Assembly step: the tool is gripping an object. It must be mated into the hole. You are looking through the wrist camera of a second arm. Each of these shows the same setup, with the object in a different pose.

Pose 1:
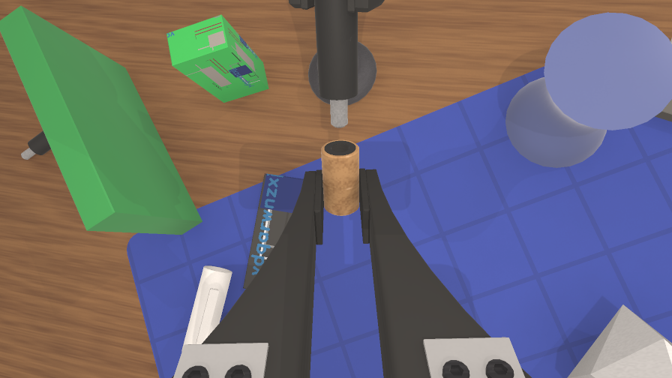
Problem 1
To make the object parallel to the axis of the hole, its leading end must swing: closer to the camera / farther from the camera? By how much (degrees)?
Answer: 0°

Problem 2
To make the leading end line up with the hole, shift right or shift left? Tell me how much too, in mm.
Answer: 0.0 mm

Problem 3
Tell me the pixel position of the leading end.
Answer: (339,125)

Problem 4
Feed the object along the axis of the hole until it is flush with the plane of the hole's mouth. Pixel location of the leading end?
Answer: (340,148)

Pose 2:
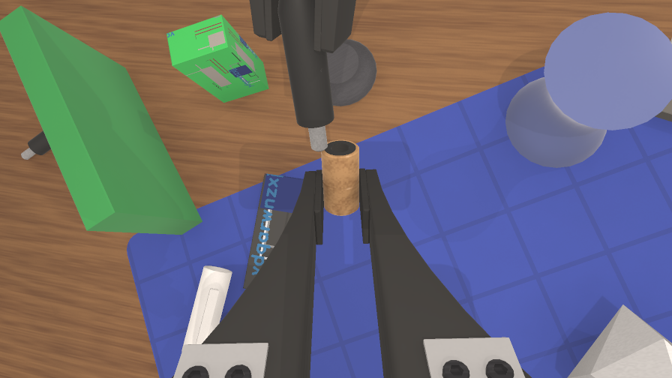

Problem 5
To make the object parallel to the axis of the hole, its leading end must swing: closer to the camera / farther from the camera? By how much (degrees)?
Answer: 3° closer

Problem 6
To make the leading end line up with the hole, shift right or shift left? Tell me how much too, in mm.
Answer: 6.8 mm right

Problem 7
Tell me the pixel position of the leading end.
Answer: (319,148)

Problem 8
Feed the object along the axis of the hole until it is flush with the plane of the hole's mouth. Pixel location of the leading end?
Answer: (319,149)

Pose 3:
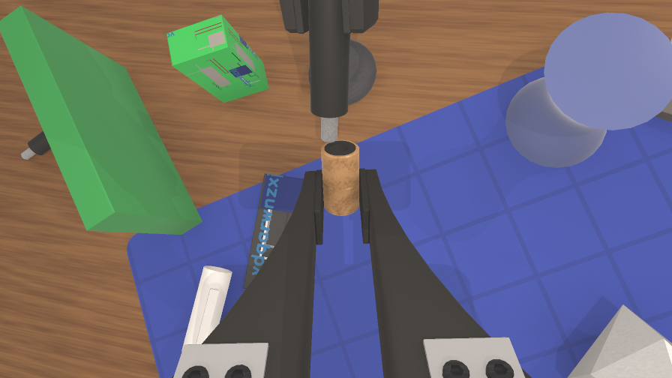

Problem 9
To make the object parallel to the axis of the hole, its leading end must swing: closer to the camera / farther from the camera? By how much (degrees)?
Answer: 1° closer

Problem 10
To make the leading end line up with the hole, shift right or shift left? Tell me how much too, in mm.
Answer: 3.5 mm right

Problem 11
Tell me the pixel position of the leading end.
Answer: (329,140)

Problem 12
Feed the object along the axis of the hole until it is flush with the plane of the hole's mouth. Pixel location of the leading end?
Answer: (329,145)

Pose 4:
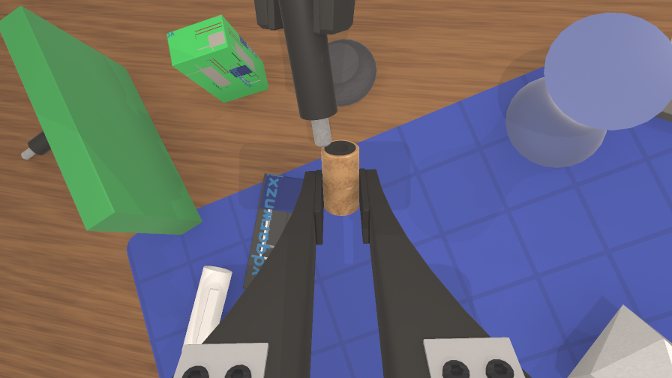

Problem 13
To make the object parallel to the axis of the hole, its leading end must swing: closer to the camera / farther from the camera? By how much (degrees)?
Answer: 3° farther

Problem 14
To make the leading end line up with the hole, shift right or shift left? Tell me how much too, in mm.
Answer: 5.3 mm right

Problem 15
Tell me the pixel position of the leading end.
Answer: (323,144)

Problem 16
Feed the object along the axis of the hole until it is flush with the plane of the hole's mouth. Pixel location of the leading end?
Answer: (324,151)

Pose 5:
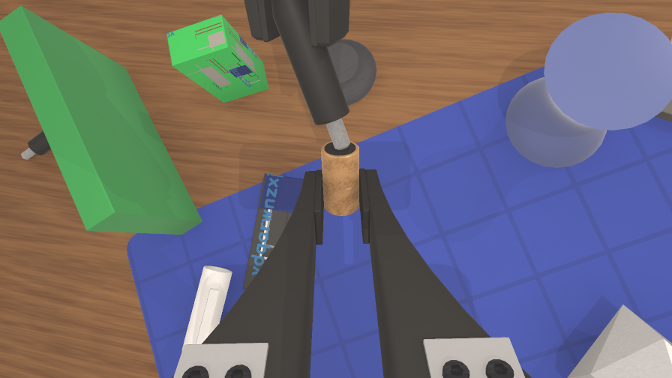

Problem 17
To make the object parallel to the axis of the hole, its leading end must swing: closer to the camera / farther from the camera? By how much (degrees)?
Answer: 8° farther

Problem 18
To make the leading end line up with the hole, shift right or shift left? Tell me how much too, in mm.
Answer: 1.1 mm left

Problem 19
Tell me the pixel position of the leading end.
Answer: (343,147)

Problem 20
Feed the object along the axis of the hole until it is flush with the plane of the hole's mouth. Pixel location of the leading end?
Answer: (343,149)

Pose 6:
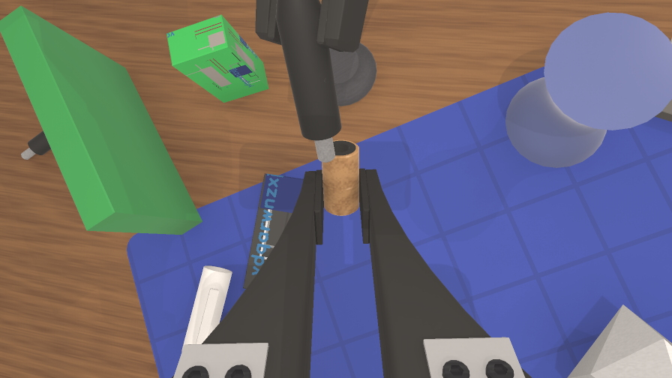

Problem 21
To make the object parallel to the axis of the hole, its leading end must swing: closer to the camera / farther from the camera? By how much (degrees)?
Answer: 6° closer

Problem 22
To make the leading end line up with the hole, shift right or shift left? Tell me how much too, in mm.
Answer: 4.3 mm right

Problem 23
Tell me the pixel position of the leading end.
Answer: (327,158)

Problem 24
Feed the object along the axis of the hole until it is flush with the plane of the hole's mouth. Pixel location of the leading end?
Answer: (327,163)
